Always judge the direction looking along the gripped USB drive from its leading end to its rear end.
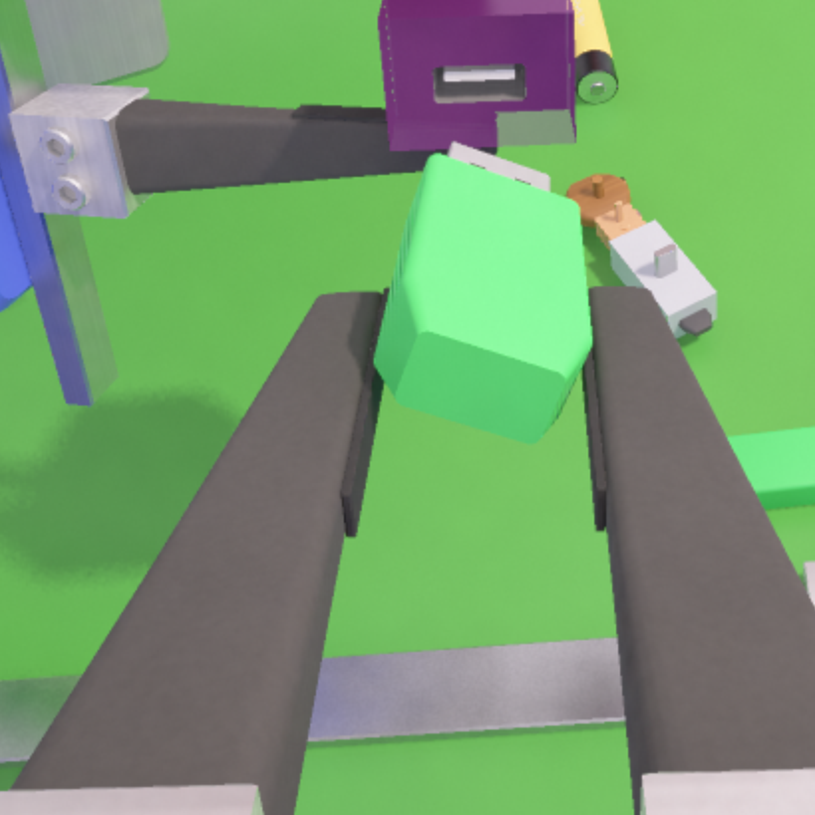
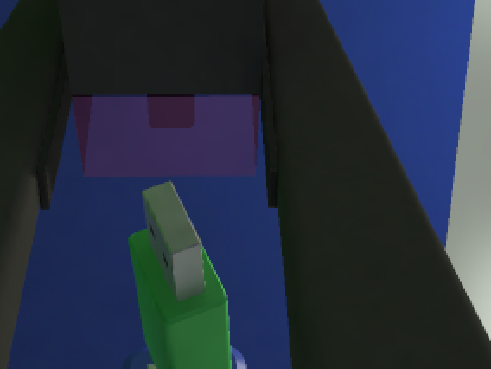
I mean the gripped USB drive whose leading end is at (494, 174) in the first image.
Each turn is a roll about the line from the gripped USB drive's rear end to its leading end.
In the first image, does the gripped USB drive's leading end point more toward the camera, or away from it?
away

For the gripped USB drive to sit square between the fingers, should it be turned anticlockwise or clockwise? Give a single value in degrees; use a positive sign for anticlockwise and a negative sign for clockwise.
-21
